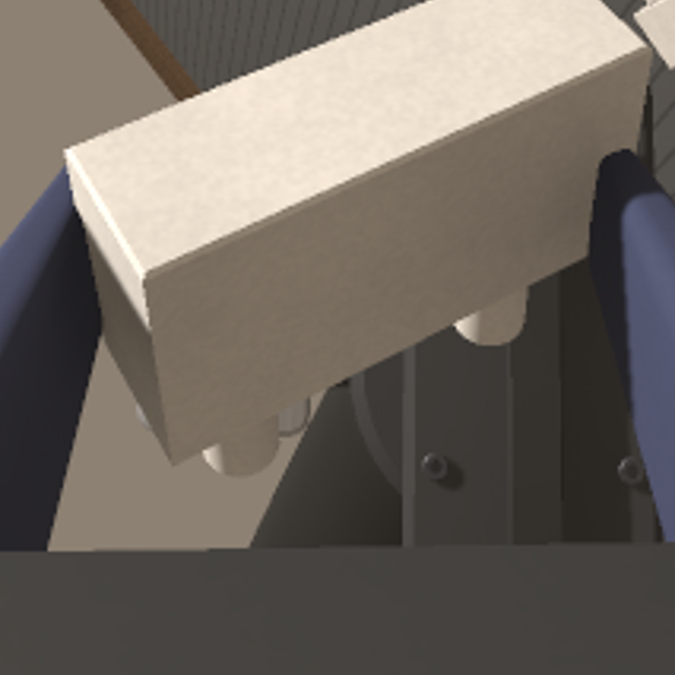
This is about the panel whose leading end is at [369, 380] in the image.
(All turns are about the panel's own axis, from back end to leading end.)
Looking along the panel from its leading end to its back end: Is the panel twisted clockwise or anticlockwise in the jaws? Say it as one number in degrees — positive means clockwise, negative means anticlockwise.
30

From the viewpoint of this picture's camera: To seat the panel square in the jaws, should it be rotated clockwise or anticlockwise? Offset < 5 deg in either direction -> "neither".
Clockwise

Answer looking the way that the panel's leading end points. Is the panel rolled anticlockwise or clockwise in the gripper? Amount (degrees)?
30 deg anticlockwise
